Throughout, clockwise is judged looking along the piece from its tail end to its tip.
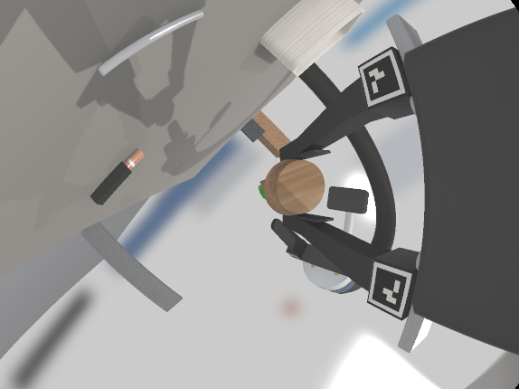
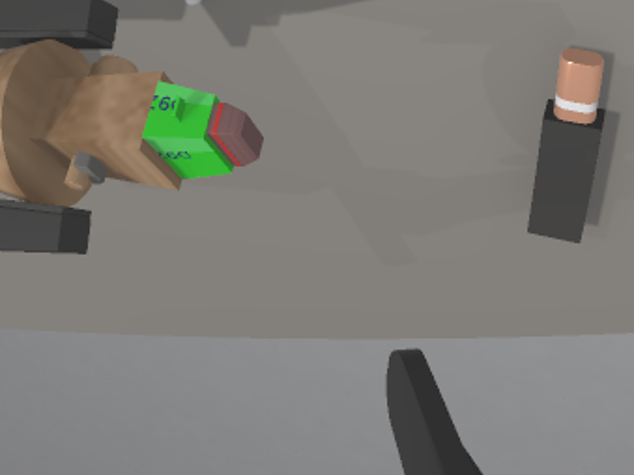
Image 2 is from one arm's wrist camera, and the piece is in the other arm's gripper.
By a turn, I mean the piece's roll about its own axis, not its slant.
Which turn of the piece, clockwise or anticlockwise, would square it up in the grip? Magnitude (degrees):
Clockwise, 18°
